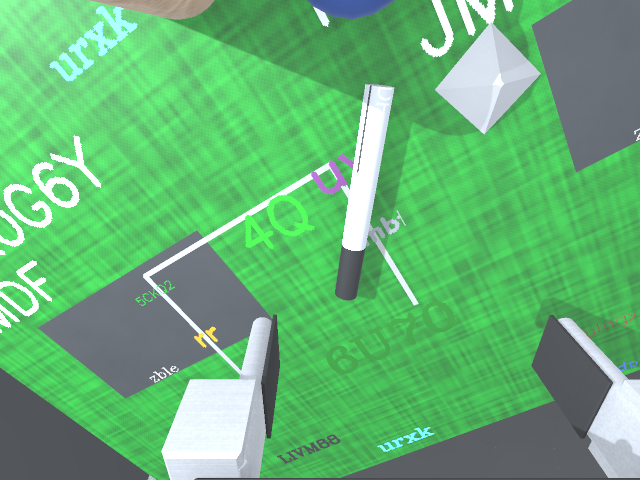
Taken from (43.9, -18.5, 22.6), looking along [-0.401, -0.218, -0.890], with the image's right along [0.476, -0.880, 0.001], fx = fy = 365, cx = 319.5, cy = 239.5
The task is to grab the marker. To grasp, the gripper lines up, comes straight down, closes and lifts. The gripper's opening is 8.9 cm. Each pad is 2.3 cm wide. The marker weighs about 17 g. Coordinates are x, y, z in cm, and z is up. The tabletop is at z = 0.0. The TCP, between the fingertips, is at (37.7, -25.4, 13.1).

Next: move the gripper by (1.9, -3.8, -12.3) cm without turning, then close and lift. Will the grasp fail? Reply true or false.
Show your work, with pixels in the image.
Open fingertips: (364, 207) and (502, 207)
Their height above the table: 0.7 cm
Way in: a finger hits the marker at (358, 225).
Answer: true
